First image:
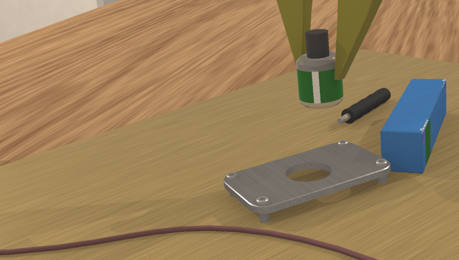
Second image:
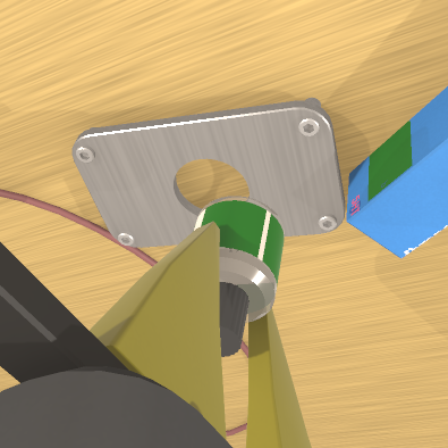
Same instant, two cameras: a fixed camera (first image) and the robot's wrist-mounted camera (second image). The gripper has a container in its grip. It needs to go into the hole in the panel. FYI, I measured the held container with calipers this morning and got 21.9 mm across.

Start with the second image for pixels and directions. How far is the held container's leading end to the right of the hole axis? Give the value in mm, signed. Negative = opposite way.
+10.3
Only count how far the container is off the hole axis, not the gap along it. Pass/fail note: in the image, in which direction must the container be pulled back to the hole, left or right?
Left
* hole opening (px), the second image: (211, 190)
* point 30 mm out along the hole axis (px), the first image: (303, 114)
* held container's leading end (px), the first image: (321, 103)
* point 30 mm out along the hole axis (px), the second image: (190, 262)
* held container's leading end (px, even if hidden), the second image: (241, 225)
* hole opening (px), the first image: (308, 171)
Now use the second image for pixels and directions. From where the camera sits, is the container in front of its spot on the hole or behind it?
in front
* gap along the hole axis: 29.1 mm
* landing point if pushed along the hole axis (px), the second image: (257, 155)
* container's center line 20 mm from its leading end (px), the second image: (228, 284)
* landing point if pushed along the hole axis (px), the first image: (325, 156)
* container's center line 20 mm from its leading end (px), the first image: (318, 64)
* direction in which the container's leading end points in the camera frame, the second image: [0.16, -0.72, 0.68]
